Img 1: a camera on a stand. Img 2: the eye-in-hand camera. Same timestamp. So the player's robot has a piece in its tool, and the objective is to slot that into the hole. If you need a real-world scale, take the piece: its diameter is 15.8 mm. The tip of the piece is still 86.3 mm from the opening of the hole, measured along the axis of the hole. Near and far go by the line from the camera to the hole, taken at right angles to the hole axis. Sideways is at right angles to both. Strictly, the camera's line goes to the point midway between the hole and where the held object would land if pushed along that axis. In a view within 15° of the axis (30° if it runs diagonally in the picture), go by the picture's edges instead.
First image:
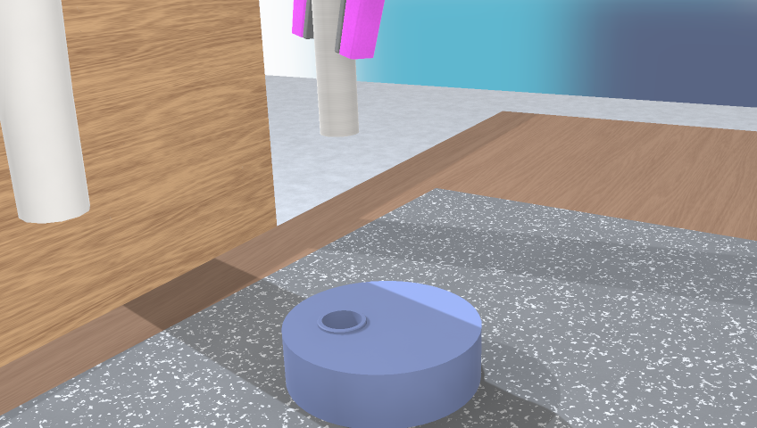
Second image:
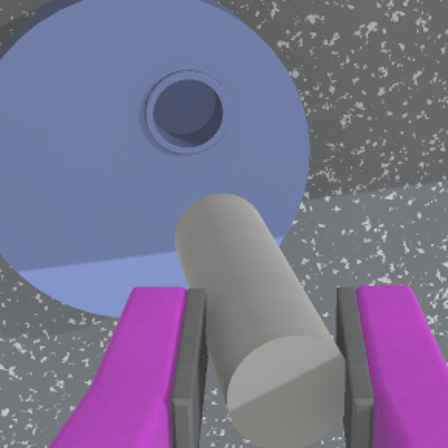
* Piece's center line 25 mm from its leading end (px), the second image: [246, 296]
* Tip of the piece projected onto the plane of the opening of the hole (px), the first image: [348, 323]
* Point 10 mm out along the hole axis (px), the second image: [193, 123]
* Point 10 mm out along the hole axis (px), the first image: [340, 299]
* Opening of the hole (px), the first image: [342, 319]
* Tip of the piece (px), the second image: [219, 236]
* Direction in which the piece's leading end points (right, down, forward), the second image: [-0.18, -0.31, 0.93]
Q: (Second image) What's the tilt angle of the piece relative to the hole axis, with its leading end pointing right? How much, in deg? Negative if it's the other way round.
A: -1
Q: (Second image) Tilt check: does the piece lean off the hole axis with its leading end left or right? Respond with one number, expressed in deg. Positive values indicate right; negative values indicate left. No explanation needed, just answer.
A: -1
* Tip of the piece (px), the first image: [339, 132]
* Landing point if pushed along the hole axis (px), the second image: [169, 115]
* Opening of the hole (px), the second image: [188, 113]
